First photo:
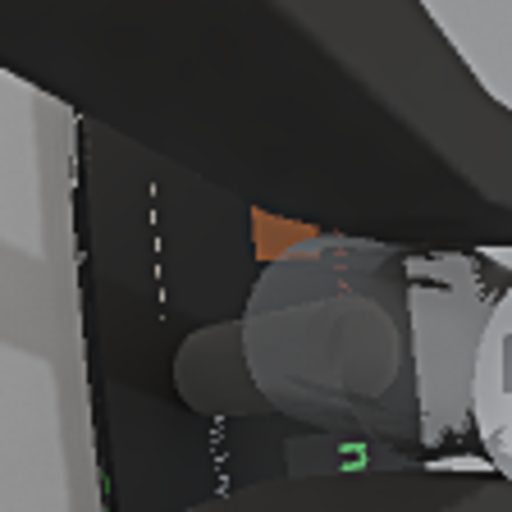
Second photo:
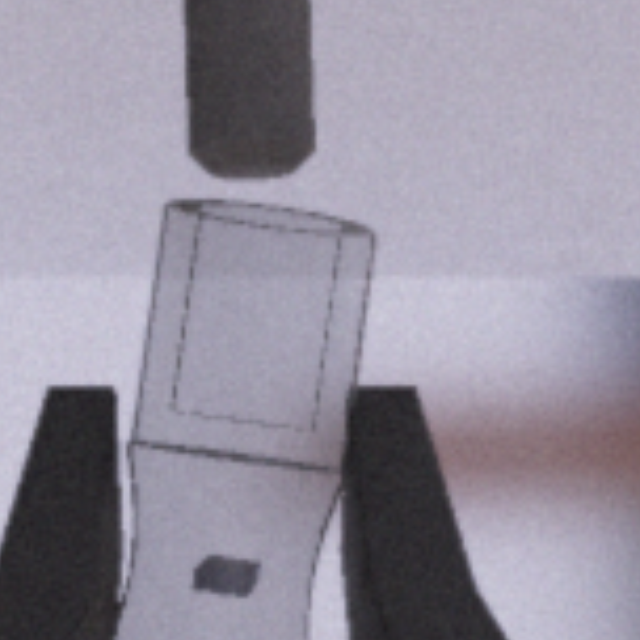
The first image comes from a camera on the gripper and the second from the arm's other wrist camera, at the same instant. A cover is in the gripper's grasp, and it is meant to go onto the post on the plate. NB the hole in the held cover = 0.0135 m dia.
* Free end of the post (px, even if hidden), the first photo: (360, 348)
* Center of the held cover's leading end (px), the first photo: (327, 329)
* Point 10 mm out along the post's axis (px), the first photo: (403, 341)
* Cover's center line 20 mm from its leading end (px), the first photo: (425, 348)
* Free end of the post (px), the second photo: (252, 172)
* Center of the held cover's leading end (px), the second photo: (270, 217)
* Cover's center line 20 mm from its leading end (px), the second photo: (240, 432)
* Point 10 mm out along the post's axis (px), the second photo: (255, 275)
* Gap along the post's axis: 5.5 mm
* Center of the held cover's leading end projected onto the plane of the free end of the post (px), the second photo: (268, 158)
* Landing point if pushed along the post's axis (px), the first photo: (305, 334)
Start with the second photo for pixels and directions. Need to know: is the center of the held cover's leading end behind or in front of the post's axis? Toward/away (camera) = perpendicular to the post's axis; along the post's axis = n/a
In front
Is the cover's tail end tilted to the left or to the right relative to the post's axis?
Left
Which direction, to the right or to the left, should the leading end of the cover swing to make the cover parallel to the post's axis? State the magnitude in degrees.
Left, 10 degrees
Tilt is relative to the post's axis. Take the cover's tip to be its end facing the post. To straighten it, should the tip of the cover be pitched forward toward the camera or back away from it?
The tip should be pitched back away from the camera.
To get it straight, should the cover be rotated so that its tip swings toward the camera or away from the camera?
Away from the camera
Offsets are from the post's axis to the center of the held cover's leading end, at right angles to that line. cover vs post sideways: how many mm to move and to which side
1.6 mm, left
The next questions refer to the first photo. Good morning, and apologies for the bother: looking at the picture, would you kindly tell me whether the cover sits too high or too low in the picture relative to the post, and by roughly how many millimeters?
Too high, by 2.6 mm
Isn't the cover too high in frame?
Yes
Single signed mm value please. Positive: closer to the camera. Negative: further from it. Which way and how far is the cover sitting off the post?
6.5
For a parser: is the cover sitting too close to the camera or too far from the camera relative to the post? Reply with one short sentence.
It is too close to the camera.
